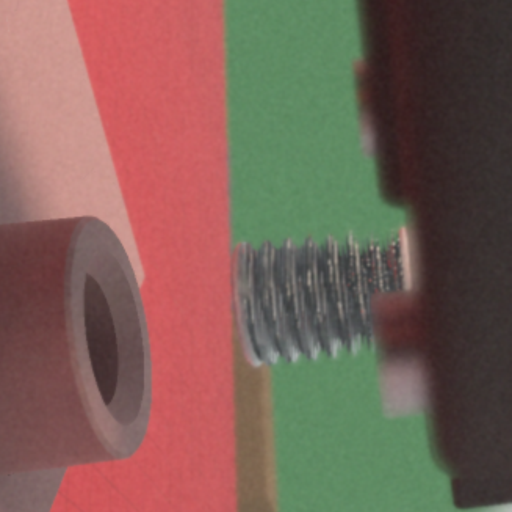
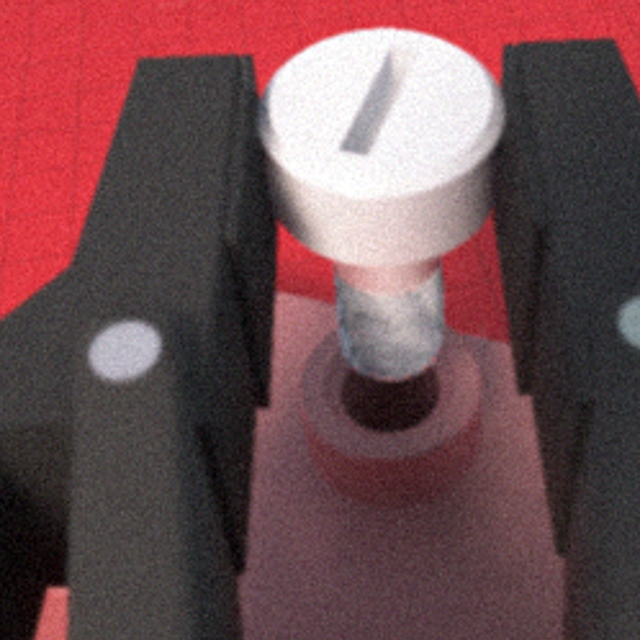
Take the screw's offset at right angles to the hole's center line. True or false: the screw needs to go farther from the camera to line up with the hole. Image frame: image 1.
True
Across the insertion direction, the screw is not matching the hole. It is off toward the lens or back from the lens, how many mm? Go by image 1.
Toward the lens, 3.3 mm.
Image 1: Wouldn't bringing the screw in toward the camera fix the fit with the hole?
No
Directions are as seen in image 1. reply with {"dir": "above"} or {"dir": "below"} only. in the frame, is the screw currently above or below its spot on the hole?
{"dir": "above"}
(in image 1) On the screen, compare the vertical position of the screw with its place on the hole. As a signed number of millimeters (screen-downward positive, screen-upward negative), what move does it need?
+1.7 mm
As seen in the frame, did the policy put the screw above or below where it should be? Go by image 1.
Above
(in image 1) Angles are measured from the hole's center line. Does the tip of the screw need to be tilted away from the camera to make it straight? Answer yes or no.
no
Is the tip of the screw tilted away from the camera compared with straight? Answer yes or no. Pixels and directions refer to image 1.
yes
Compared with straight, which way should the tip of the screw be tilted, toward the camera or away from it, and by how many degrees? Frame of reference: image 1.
Toward the camera, 3°
